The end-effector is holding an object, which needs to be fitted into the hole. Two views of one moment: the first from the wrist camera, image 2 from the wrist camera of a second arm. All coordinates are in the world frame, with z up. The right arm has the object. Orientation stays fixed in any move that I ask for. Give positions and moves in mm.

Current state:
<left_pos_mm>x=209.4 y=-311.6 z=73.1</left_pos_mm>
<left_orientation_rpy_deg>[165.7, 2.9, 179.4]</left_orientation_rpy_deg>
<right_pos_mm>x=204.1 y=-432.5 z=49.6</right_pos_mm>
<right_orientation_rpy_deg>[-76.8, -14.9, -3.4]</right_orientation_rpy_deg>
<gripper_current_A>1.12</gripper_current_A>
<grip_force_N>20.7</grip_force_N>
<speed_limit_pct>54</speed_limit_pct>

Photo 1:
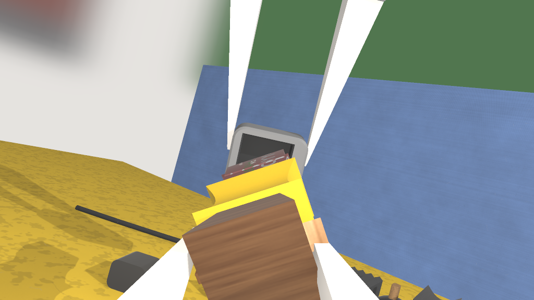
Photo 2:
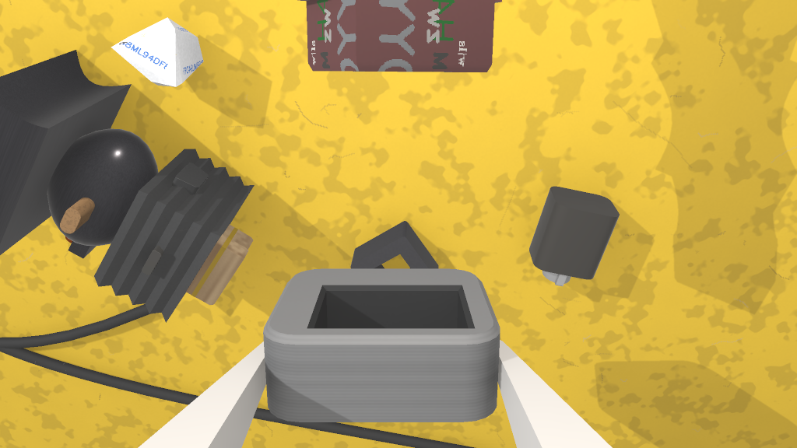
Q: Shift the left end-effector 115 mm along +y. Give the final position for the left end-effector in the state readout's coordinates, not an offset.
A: x=209.4 y=-196.6 z=73.1
